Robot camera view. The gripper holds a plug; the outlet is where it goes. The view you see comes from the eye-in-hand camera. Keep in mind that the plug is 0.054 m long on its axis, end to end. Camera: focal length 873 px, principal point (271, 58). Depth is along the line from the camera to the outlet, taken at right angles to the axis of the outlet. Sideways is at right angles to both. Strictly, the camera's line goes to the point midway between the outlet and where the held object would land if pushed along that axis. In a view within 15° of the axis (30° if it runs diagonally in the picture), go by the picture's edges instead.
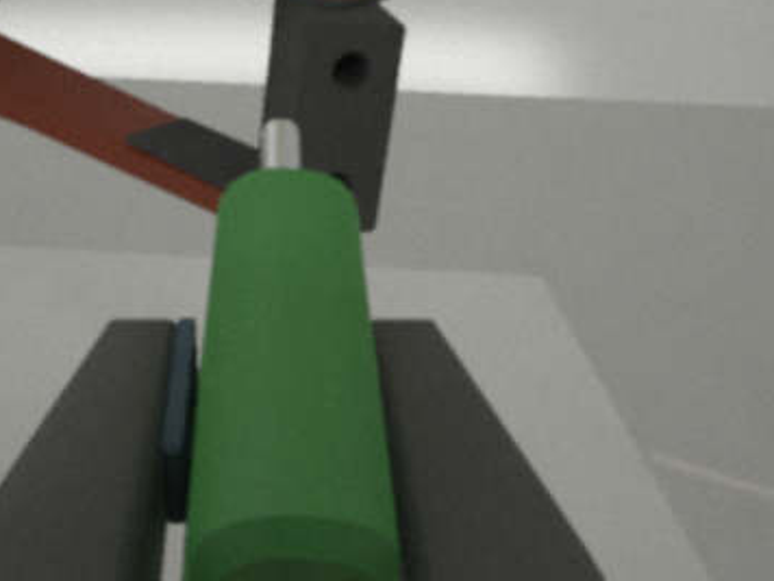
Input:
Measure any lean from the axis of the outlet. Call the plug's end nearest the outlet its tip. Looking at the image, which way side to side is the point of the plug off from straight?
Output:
Right
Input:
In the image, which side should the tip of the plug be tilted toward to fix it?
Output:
Left
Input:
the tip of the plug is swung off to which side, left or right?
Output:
right
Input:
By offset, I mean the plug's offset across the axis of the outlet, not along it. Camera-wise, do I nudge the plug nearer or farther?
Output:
farther
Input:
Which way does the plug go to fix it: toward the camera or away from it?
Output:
Away from the camera, 8 mm.
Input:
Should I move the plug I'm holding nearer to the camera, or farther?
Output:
I should move it farther.
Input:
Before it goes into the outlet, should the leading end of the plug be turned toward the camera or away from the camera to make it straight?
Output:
away
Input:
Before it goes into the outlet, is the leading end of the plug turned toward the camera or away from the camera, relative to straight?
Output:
toward
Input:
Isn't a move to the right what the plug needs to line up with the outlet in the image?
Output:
Yes
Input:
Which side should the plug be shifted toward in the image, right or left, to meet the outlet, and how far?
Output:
Right, 13 mm
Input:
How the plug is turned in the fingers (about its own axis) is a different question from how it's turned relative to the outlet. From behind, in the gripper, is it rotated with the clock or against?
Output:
with
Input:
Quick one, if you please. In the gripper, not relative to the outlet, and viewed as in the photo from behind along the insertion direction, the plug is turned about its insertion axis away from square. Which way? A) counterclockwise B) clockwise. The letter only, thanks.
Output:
B
